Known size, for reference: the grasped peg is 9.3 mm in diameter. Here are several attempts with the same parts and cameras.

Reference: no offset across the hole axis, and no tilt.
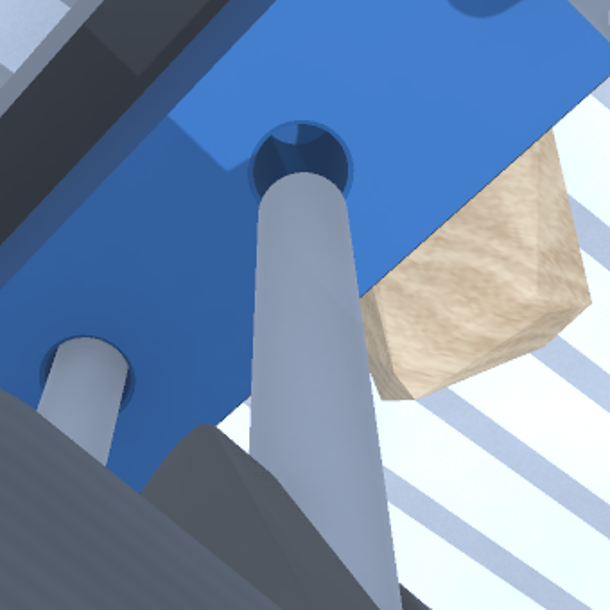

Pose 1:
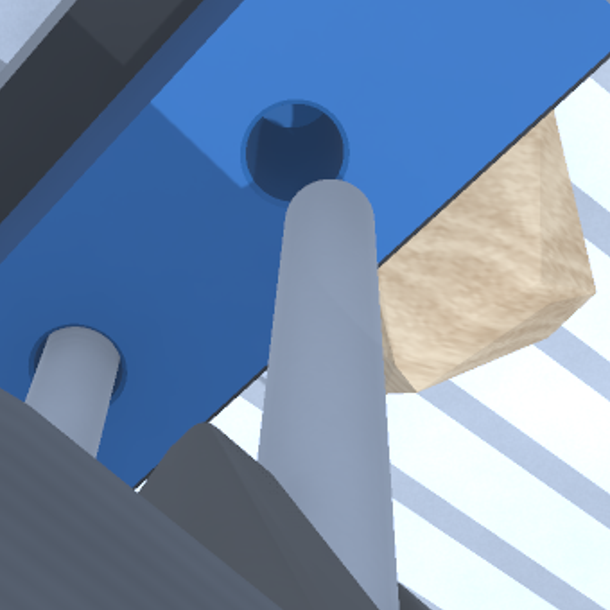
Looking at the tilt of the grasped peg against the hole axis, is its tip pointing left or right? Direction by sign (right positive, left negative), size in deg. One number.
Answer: +2

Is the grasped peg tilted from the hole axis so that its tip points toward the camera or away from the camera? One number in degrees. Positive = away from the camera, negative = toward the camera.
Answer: +1

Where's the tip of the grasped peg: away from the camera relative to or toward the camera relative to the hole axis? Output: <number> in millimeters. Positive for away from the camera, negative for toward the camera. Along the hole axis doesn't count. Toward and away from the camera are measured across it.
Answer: +4

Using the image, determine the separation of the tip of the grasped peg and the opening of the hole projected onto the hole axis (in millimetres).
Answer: 11

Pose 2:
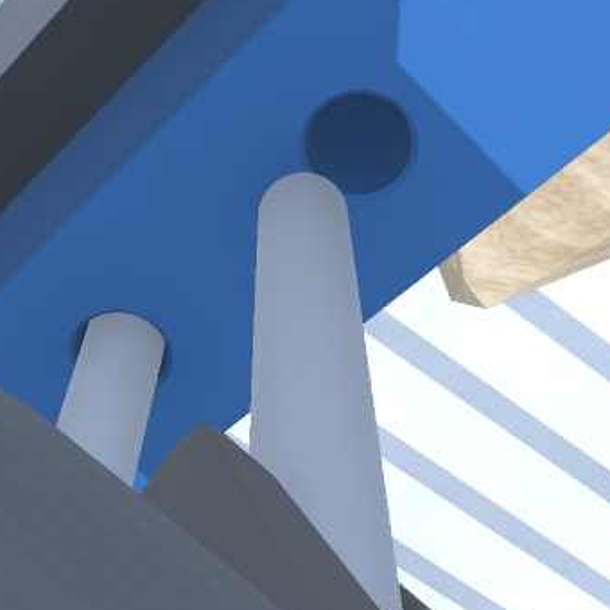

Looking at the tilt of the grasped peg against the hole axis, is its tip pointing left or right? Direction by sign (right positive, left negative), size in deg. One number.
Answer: -3

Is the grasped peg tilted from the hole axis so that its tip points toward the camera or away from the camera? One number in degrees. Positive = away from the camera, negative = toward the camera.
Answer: +9

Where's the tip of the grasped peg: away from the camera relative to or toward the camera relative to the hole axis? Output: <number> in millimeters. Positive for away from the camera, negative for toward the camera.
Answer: +7

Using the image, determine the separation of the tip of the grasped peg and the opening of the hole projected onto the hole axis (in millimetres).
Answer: 1
